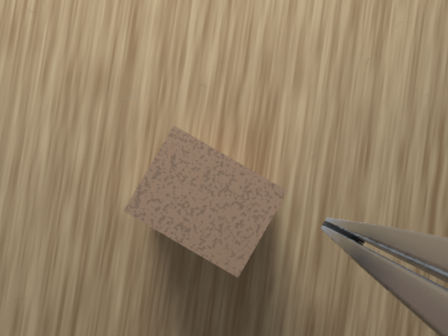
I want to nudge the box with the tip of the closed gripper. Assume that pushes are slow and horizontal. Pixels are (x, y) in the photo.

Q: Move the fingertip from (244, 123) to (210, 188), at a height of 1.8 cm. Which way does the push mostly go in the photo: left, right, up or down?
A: down

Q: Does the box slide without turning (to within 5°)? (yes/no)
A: yes
